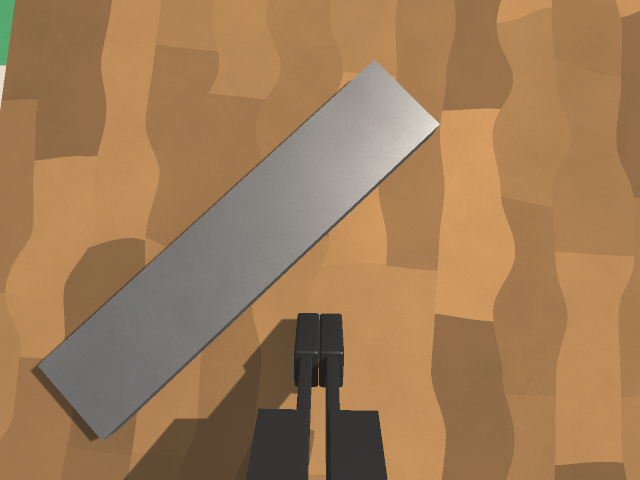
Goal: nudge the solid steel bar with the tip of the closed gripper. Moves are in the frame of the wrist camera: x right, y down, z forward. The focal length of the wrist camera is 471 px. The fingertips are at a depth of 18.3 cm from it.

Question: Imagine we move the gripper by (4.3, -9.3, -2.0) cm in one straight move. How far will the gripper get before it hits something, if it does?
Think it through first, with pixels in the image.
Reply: Path of the gripper's tip: (319, 329) to (443, 71)
Height above the table: 0.5 cm to 3.6 cm
Nothing is in the way.
Answer: All the way

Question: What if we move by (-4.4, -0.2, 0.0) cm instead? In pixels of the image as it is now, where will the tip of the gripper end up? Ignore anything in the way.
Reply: (206, 324)

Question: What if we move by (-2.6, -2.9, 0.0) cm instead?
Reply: (252, 254)

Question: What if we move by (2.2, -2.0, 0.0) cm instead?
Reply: (377, 278)
